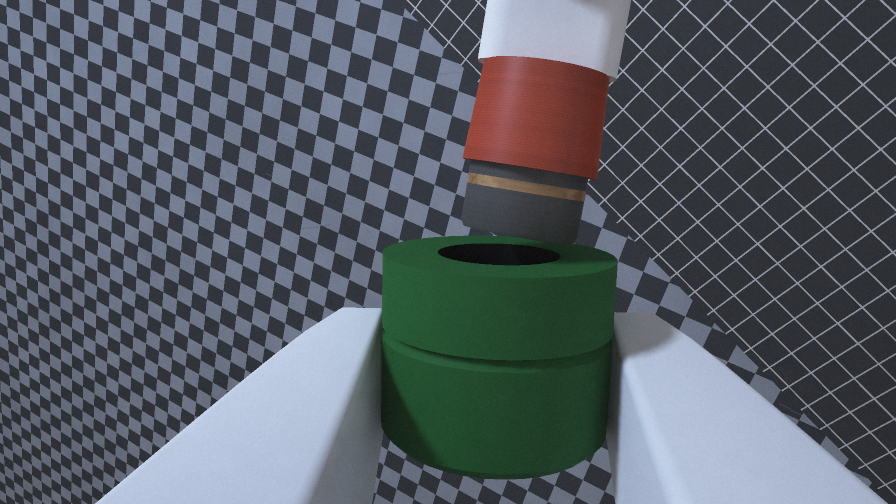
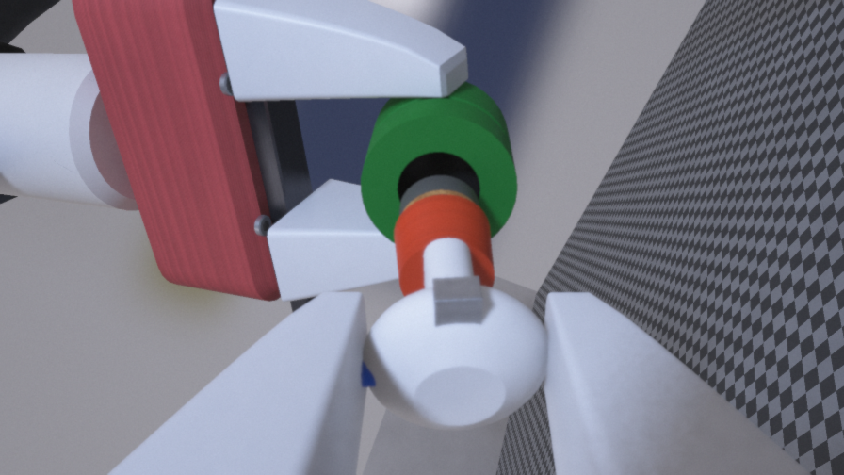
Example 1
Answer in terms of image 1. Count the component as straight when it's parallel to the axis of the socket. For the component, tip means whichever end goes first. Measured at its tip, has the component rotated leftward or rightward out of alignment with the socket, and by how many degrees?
Leftward, 7°
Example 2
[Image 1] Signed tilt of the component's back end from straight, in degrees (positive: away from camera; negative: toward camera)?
+4°
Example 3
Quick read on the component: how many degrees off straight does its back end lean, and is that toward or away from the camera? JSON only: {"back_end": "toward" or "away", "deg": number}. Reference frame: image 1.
{"back_end": "away", "deg": 4}
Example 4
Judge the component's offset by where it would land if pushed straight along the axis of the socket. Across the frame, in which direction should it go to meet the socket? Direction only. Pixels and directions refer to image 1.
left
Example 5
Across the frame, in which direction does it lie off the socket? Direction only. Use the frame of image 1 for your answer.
right
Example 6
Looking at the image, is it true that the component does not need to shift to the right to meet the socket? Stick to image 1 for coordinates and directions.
Yes
